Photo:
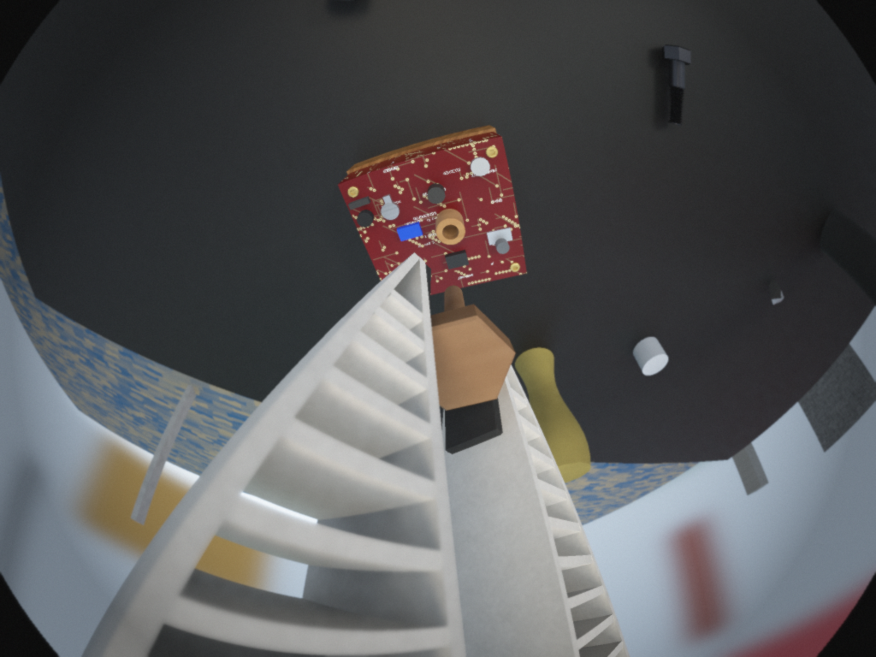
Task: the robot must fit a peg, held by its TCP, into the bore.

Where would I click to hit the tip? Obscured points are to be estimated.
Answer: (453, 293)
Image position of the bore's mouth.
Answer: (450, 232)
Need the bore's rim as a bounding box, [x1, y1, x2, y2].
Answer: [442, 224, 458, 239]
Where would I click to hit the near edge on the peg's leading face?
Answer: (452, 286)
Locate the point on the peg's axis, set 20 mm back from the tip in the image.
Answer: (455, 318)
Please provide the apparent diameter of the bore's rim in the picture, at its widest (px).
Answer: 17
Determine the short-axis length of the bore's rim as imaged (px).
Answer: 15
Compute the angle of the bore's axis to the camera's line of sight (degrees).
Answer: 23.9
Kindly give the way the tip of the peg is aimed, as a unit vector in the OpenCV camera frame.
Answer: [0.02, -0.38, 0.92]
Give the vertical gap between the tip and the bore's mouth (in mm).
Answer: 45.1
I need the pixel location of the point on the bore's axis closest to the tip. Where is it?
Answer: (456, 296)
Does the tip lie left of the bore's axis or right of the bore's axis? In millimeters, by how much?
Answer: 0.8 mm left
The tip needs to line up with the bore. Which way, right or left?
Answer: right
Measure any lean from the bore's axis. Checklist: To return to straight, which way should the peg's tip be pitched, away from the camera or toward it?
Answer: The tip should be pitched 19.0° toward the camera.
